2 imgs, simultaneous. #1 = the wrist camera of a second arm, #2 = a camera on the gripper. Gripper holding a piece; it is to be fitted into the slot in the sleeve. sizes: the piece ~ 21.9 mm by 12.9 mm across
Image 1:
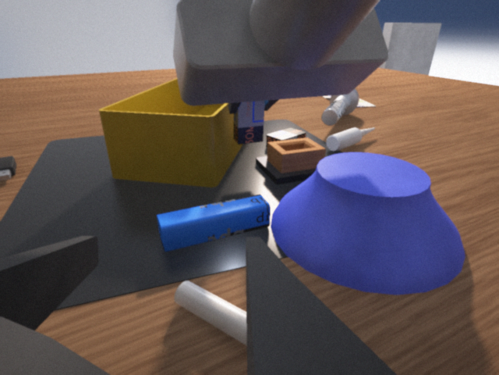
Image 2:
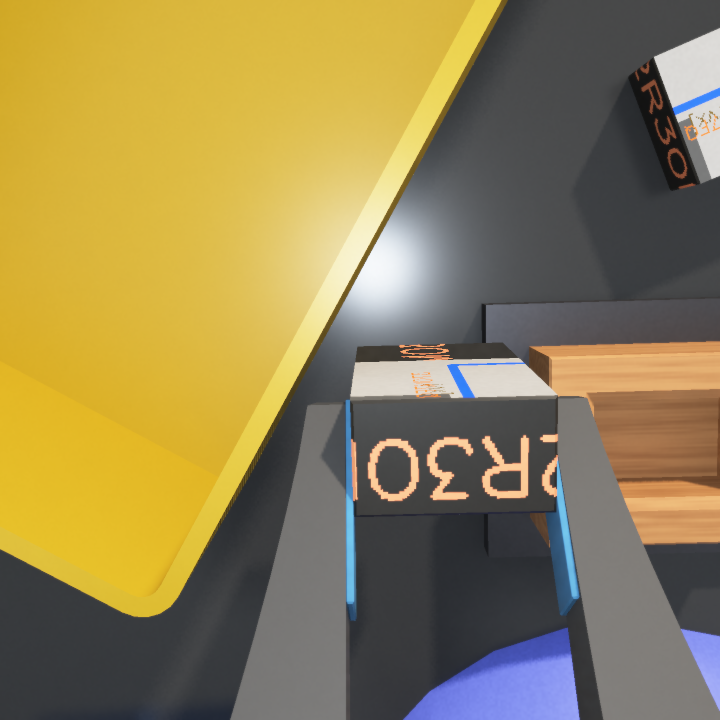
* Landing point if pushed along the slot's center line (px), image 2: (428, 381)
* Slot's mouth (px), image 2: (675, 450)
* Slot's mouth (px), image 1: (296, 145)
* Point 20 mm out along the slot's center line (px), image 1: (297, 122)

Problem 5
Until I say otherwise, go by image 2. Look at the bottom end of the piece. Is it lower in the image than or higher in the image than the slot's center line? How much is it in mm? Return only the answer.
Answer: Higher, 11 mm

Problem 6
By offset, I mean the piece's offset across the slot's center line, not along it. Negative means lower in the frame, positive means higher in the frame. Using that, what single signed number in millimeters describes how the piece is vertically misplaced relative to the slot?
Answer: +11 mm
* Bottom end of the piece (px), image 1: (248, 140)
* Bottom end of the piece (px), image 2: (430, 385)
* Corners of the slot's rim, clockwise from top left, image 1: (278, 143), (304, 140), (313, 146), (286, 150)

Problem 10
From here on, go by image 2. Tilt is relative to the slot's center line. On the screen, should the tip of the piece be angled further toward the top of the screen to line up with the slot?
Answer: No

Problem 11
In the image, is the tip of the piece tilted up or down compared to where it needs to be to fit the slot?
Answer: up
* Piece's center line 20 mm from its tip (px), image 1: (248, 117)
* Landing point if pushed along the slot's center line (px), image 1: (248, 145)
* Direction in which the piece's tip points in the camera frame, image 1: [-0.02, 0.87, 0.50]
